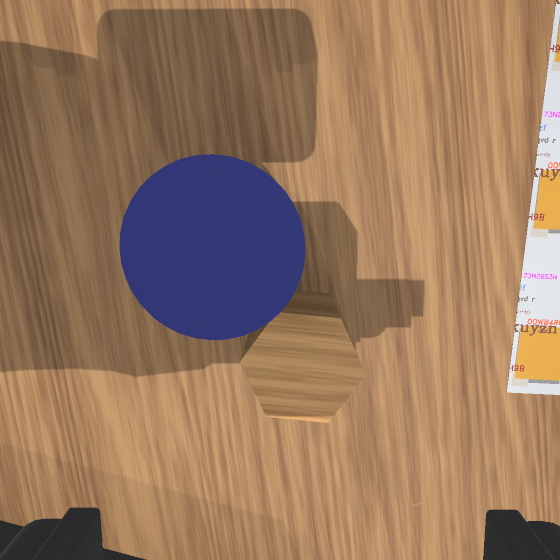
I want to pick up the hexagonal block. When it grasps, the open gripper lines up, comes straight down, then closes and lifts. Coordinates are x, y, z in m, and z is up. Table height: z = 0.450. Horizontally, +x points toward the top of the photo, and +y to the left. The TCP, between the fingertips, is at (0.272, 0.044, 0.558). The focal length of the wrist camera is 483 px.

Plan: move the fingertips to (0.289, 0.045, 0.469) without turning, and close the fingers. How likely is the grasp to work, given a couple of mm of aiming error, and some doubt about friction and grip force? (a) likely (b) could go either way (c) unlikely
b
